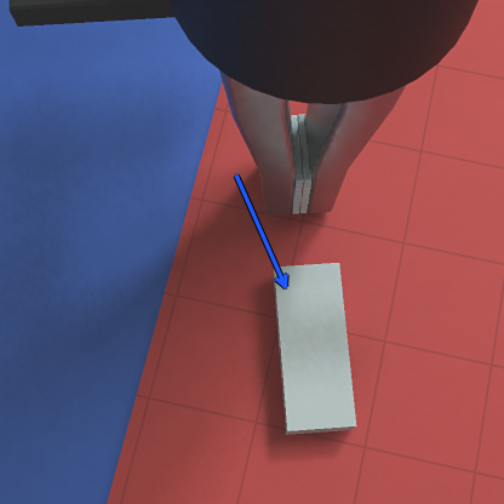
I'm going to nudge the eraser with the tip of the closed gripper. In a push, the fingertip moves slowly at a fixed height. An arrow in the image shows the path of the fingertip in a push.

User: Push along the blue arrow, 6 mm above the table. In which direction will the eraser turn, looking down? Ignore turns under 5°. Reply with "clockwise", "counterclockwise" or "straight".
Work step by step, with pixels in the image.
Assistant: The push goes from [236, 176] to [285, 286].
In the image, it goes mostly down.
The center of mass is at [312, 348].
The push's line passes through the center of mass.
Pushing down, through the center of mass, slides it with almost no turn.
Answer: straight
